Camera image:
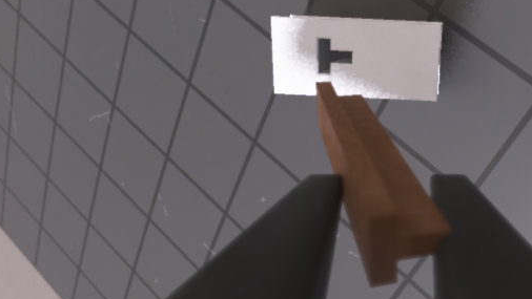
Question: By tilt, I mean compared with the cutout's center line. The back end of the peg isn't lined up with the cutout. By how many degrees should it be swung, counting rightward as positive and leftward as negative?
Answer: -18.5°
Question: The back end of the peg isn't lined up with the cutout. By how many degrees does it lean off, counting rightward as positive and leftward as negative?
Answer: +18.5°
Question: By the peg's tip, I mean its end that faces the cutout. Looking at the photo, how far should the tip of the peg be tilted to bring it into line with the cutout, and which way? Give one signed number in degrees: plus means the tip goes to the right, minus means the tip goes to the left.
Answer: 18.5°
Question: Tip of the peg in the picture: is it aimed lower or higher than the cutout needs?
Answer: higher
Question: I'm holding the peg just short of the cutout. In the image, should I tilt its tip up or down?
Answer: Down
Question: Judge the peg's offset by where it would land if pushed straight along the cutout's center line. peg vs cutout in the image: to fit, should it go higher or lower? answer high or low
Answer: high
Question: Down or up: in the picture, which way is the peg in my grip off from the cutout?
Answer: down
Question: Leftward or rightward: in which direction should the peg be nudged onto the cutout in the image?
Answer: Leftward
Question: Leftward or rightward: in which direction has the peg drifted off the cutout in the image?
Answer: Rightward
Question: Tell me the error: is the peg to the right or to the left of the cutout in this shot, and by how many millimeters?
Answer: To the right, 9.4 millimeters
